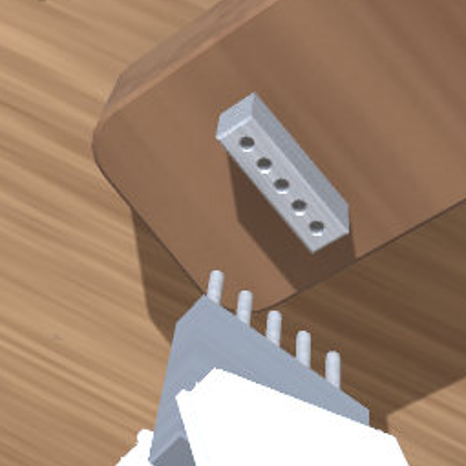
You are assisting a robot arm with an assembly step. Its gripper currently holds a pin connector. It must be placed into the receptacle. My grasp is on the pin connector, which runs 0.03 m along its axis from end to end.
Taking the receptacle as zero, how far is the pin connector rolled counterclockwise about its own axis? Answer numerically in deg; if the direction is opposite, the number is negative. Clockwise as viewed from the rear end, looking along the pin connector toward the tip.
16
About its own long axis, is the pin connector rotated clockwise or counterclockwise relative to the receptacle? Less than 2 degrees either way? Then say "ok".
counterclockwise
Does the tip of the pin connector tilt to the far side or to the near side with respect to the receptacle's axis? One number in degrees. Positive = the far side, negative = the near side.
-4
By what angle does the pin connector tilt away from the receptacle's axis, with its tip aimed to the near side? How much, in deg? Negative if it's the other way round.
4
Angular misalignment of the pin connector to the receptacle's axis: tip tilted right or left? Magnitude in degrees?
1 degree right
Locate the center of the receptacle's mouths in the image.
[281, 186]
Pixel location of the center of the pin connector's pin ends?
[274, 316]
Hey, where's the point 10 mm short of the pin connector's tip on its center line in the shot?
[270, 373]
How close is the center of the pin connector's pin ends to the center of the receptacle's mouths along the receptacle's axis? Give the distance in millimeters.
34.1 mm
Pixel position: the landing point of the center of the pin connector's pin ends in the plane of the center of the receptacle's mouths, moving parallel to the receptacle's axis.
[282, 187]
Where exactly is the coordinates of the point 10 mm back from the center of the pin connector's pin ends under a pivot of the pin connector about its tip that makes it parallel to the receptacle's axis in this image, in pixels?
[271, 367]
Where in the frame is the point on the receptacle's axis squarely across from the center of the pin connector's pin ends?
[274, 315]
